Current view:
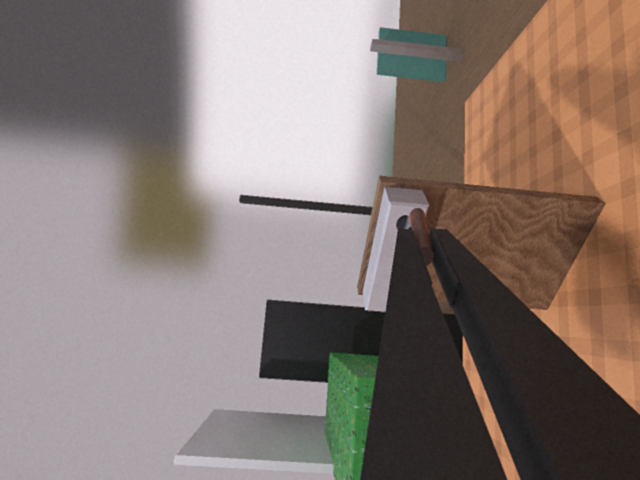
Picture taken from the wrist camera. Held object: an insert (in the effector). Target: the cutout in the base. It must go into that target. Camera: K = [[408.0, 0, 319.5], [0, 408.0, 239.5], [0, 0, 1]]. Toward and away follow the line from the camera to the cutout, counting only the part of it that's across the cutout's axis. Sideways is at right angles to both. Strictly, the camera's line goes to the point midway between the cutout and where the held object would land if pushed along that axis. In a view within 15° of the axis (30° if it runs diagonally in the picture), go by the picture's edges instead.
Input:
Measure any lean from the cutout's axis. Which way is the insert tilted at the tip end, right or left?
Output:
Right

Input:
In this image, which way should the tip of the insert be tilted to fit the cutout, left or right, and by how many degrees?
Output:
Left, 6 degrees

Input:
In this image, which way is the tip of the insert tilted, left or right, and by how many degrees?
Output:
Right, 6 degrees

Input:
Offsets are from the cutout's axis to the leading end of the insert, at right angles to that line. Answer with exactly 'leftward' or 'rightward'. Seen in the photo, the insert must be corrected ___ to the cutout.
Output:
leftward

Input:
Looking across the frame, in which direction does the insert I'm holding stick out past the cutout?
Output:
To the right.

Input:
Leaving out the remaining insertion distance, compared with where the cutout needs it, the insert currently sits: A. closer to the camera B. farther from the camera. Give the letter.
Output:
A

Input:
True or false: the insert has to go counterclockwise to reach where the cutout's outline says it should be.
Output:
False.

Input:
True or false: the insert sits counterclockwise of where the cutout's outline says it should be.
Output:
True.
